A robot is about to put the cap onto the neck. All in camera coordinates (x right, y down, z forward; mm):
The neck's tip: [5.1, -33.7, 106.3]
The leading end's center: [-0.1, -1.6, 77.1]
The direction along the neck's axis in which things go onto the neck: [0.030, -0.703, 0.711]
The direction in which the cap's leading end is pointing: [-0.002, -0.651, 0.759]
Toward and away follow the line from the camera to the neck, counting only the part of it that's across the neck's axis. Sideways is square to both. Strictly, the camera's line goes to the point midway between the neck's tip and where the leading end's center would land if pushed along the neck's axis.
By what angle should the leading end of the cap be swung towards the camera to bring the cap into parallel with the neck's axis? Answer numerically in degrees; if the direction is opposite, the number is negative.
+4
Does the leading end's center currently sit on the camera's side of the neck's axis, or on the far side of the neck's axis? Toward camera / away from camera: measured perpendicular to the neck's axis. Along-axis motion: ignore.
far side
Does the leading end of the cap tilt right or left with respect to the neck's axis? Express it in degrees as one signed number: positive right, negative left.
-2
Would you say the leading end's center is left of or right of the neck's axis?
left
